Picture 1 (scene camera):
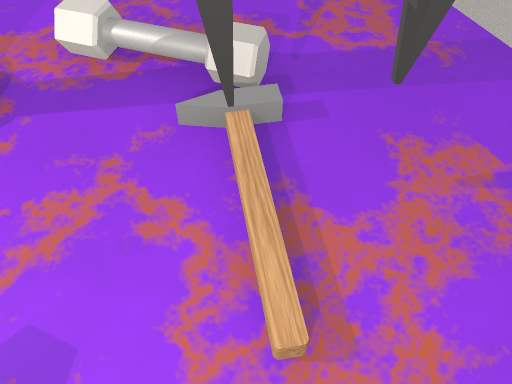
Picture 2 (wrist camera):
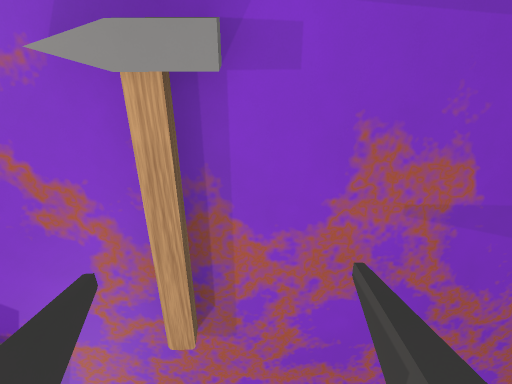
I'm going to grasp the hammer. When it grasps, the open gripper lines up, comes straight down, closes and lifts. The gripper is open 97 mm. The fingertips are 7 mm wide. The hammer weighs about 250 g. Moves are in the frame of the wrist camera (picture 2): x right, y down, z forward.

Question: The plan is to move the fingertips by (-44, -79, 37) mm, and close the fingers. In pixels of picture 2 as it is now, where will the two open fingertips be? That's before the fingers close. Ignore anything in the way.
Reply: (40, 95) and (241, 89)

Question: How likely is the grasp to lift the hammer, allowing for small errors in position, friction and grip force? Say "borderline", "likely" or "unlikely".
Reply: likely

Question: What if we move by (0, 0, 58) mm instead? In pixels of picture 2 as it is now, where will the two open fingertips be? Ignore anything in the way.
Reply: (145, 252) and (323, 245)

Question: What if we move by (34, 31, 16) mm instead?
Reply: (195, 343) and (423, 333)

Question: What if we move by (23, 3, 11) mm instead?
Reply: (166, 279) and (401, 270)
